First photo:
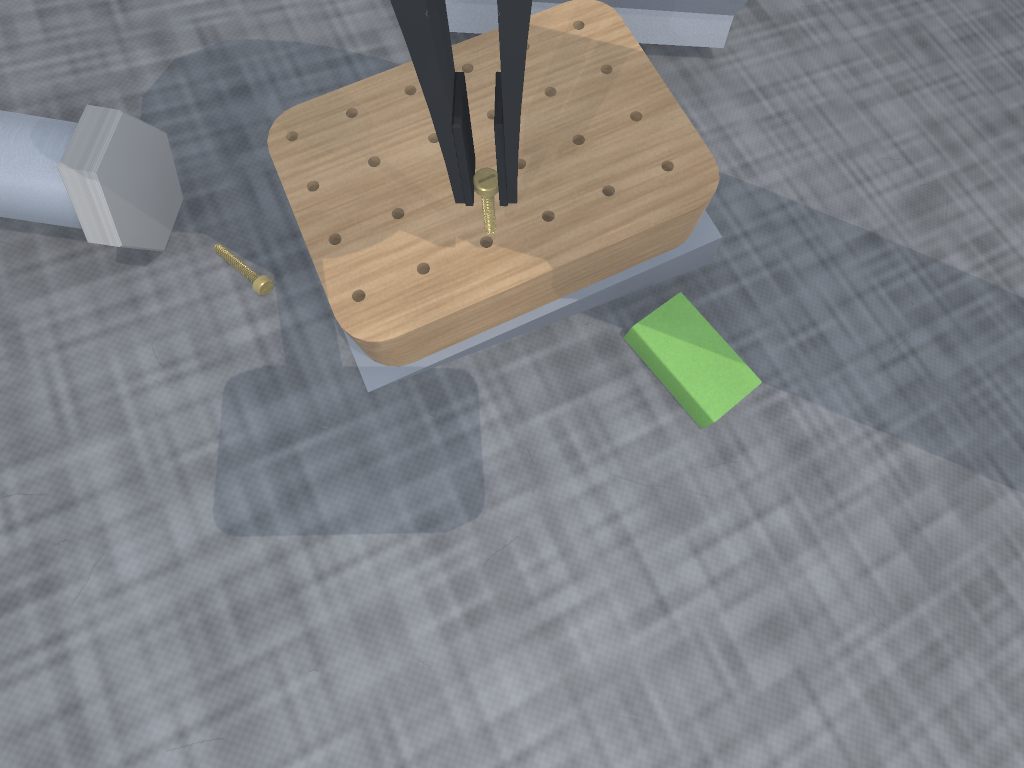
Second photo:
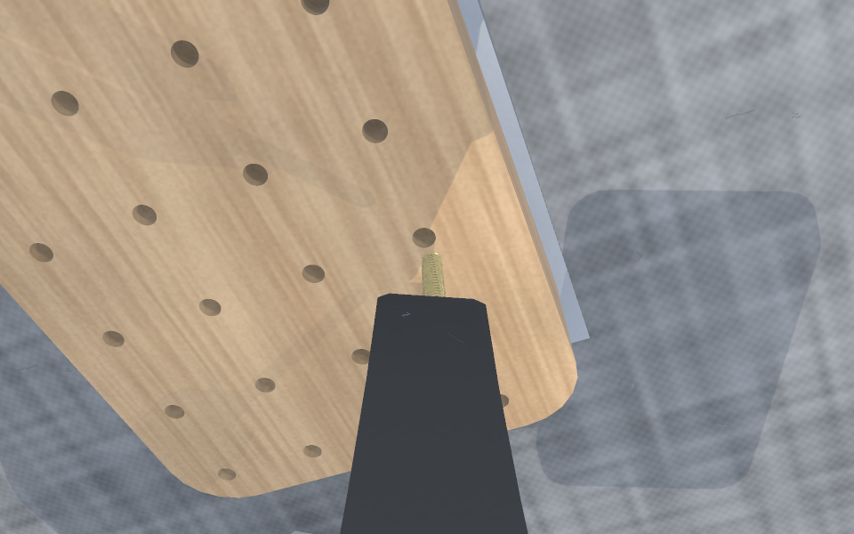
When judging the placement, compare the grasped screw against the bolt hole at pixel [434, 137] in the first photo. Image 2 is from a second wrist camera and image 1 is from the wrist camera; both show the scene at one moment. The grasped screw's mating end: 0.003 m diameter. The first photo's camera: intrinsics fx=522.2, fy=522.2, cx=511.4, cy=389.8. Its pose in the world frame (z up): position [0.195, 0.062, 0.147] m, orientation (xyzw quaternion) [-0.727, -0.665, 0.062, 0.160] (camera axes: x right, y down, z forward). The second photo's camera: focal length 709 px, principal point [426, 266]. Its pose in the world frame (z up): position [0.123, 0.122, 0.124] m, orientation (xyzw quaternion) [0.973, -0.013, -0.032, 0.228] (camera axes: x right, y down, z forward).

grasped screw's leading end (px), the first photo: [490, 228]
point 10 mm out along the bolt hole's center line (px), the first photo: [428, 110]
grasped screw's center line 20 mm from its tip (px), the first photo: [486, 179]
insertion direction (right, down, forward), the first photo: [0.02, 0.25, 0.97]
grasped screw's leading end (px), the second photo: [431, 260]
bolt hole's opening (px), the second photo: [210, 307]
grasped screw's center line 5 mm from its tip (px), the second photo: [433, 281]
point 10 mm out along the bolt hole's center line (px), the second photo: [193, 349]
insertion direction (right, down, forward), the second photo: [0.00, -0.57, 0.82]
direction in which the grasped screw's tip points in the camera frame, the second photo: [-0.03, -0.55, 0.83]
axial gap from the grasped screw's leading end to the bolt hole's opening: 0.0079 m
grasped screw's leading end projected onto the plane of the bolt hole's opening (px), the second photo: [431, 229]
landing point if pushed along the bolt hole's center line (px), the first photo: [491, 245]
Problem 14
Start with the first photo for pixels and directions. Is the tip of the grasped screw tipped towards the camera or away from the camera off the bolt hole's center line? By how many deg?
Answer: away, 2°
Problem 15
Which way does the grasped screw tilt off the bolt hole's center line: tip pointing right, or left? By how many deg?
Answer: left, 1°
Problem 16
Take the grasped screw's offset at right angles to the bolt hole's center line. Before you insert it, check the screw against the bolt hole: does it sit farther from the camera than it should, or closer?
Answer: Closer
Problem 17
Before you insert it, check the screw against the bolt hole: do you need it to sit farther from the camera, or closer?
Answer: Farther
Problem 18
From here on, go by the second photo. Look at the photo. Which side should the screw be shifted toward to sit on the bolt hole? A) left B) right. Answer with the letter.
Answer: A
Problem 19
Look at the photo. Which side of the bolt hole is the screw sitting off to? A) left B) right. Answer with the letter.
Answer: B
